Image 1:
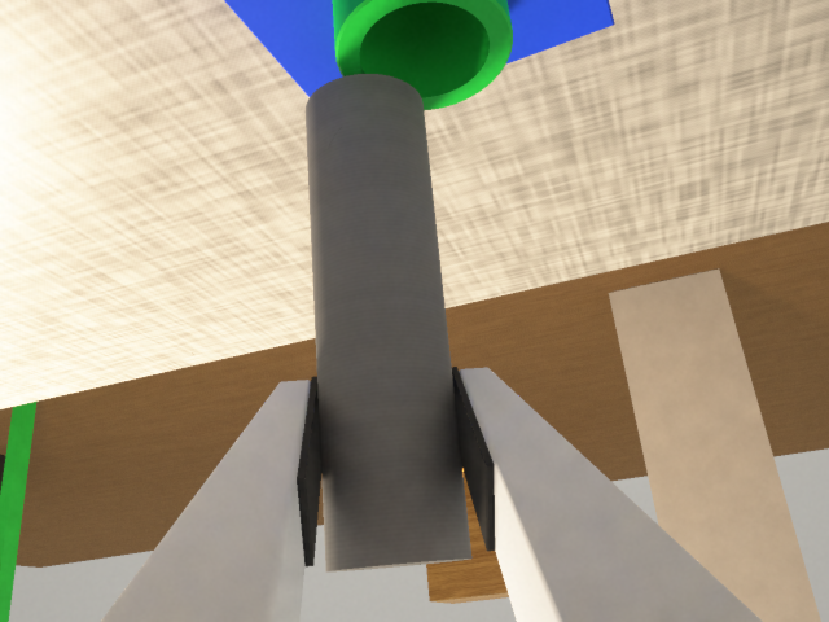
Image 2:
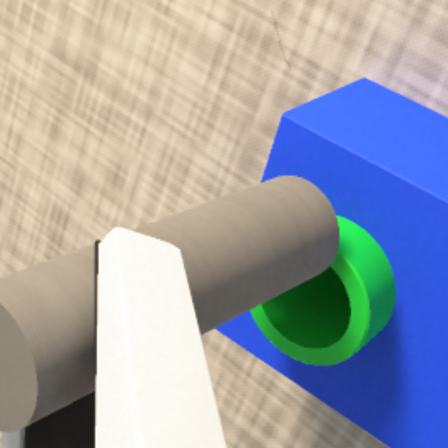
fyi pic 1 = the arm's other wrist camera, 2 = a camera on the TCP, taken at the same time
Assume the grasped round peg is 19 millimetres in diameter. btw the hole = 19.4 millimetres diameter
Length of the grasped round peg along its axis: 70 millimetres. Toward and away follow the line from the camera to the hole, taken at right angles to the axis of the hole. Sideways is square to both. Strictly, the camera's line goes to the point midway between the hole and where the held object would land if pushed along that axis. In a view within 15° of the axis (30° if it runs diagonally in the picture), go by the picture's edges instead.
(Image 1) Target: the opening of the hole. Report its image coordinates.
[424, 53]

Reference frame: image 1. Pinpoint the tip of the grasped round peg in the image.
[364, 111]

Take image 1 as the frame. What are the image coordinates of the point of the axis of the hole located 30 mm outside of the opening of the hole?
[445, 226]

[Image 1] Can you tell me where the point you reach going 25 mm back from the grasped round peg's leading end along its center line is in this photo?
[375, 252]

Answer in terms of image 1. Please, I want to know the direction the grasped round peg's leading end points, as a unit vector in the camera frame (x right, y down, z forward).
[-0.09, -0.94, 0.33]

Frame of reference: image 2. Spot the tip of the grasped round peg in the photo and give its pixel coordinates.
[293, 226]

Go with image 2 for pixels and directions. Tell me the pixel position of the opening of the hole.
[303, 299]

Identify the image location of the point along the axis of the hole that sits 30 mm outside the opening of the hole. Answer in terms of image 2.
[210, 368]

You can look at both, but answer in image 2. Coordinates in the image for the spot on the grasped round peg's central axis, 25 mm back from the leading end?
[206, 265]

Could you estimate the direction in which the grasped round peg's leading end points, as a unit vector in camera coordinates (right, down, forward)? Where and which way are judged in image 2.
[0.66, -0.20, 0.73]

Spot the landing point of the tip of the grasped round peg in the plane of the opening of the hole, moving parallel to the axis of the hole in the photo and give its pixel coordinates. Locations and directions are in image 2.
[296, 225]

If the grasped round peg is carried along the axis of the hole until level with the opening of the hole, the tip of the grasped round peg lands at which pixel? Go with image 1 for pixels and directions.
[364, 106]

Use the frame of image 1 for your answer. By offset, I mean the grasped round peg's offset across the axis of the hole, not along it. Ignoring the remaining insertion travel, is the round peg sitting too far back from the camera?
Yes.

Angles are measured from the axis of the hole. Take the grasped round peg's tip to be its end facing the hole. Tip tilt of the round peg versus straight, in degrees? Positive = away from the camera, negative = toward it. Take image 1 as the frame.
-5°

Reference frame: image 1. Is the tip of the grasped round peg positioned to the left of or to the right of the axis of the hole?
left

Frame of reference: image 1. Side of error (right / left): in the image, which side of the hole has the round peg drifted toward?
Left

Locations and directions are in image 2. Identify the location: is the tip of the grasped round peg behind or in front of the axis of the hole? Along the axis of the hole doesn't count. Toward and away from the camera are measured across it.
in front

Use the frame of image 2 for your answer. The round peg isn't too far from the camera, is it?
No, it isn't.

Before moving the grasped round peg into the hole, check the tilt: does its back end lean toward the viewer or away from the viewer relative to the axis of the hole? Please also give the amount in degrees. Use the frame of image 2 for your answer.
1° away
